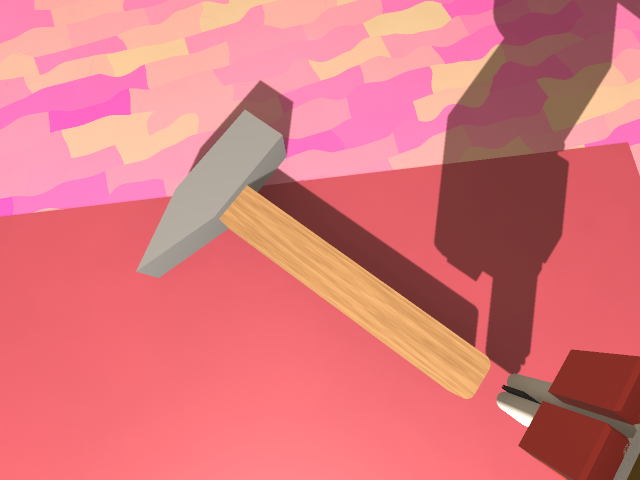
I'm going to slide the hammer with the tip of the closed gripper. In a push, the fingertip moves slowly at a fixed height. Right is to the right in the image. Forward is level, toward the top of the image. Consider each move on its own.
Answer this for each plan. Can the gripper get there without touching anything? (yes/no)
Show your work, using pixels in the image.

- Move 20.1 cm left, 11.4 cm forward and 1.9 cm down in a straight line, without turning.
Path of the gripper's tip: (520, 399) to (132, 181)
Height above the table: 1.5 cm to -0.4 cm
After 1.0 cm, a finger hits the hammer at (479, 384).
Answer: no

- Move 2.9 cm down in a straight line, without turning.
Path of the gripper's tip: (520, 399) to (491, 388)
Height above the table: 1.5 cm to -1.3 cm
After 1.6 cm, a finger hits the table at (486, 382).
Answer: no
